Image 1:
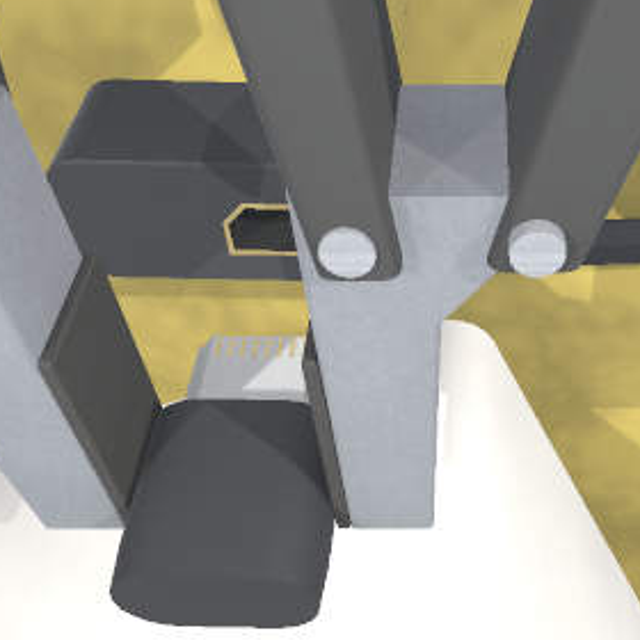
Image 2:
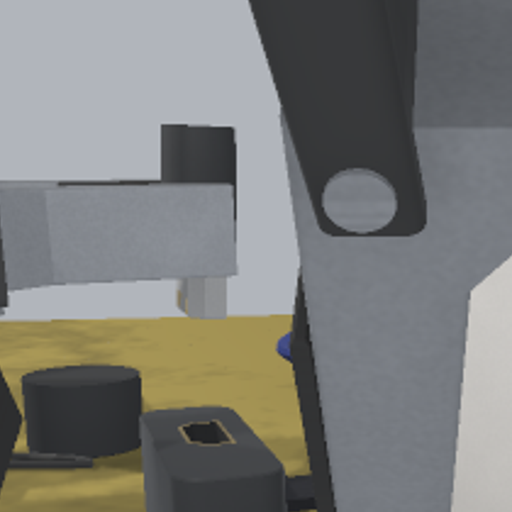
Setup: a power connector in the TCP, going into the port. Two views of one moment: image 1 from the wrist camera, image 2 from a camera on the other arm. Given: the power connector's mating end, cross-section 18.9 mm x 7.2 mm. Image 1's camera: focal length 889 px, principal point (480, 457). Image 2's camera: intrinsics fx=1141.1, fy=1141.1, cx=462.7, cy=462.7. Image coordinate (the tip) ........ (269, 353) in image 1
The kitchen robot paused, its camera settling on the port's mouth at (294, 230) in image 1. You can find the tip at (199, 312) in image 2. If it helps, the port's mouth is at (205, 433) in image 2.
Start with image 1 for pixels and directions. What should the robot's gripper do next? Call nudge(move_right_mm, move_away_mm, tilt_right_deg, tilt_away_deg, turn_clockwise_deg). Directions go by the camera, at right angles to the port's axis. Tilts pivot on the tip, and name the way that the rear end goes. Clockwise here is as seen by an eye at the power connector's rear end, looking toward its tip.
nudge(-0.1, -0.2, 1, -2, 2)
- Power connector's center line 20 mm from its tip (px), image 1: (243, 474)
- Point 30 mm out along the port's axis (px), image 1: (264, 374)
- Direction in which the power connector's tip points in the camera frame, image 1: [0.02, -0.81, 0.58]
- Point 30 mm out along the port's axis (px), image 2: (197, 292)
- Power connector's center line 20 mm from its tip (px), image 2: (198, 214)
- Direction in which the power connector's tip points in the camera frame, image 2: [-0.05, 0.96, 0.27]
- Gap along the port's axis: 25.8 mm
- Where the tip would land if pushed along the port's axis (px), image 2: (206, 433)
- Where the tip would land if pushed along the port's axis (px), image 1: (294, 232)
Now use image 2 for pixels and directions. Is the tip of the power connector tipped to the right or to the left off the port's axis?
Left
